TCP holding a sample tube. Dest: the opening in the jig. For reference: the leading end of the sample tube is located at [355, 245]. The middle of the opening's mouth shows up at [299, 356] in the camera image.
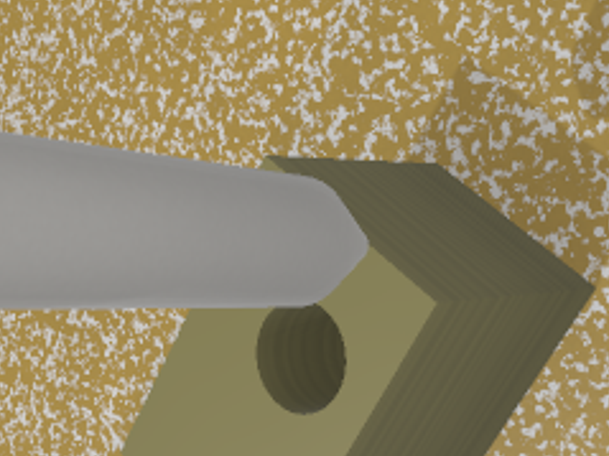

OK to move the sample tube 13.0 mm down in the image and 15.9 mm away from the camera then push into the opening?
Not yet. Swing the sample tube's tail end 2 degrees down in the image and 7 degrees away from the camera, pivoting on its tip. Then make that move, and guide it straight in.
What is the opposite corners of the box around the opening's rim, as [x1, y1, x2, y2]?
[256, 298, 345, 414]
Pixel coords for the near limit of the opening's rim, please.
[345, 354]
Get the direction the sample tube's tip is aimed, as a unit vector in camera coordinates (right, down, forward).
[0.57, -0.04, 0.82]
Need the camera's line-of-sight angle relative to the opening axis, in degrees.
40 degrees
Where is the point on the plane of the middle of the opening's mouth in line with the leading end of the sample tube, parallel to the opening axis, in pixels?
[391, 244]
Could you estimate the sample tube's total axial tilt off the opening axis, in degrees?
8 degrees
